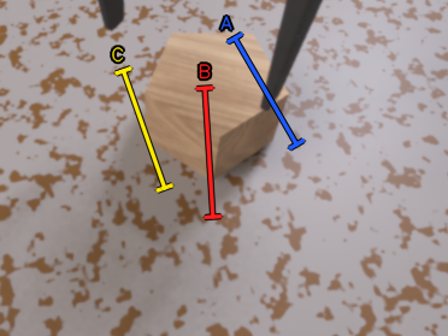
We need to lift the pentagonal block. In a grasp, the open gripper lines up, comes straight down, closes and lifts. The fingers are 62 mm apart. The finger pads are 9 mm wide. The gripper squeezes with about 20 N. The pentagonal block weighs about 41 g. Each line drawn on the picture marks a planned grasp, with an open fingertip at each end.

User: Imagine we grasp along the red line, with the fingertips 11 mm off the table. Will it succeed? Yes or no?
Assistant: No
